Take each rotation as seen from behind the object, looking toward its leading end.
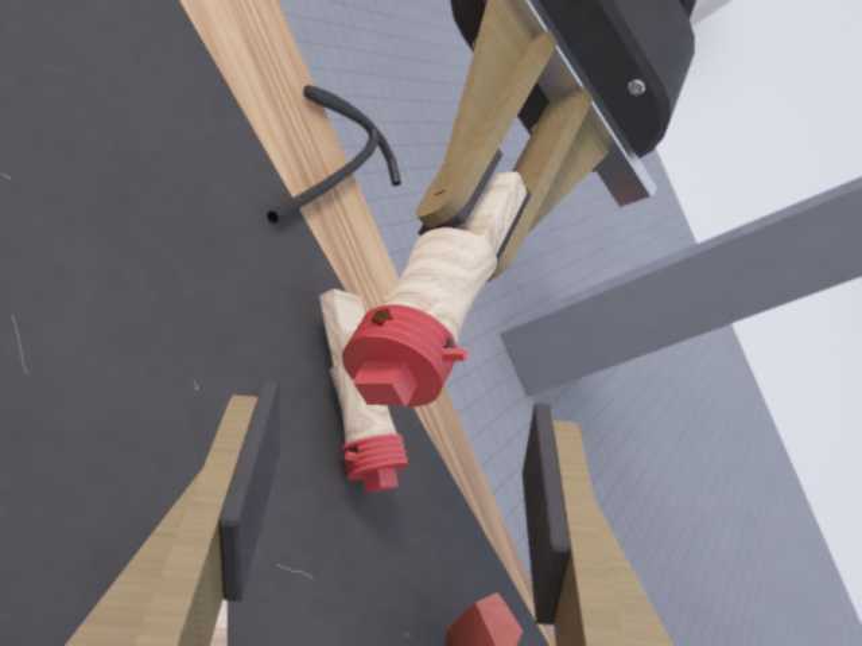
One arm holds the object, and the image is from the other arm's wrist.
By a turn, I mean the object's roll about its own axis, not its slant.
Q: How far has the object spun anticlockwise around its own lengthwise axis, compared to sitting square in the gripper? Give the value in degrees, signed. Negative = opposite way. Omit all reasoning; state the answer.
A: 15

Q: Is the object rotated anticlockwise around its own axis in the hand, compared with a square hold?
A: yes
